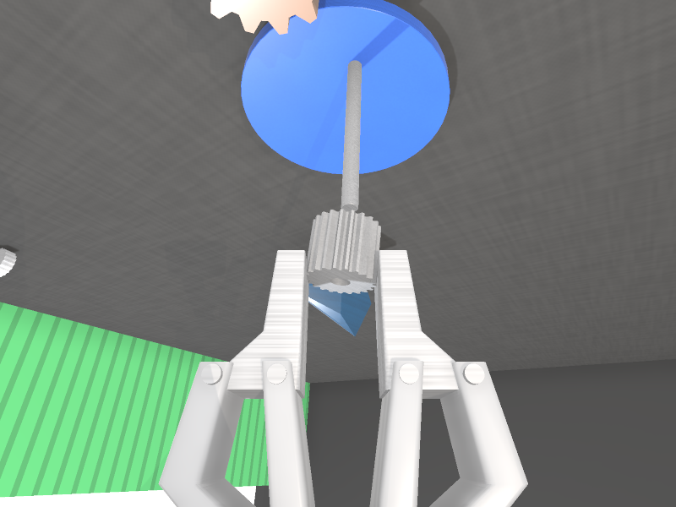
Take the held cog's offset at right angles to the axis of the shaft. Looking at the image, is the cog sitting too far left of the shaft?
Yes

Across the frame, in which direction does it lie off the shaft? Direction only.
left

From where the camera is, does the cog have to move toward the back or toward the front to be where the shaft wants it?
back

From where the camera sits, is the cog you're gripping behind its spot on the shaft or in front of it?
In front

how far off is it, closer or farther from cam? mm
closer, 2.1 mm

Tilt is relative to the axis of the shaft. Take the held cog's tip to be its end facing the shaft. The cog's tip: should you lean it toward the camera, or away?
away

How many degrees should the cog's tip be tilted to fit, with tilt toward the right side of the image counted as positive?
-4°
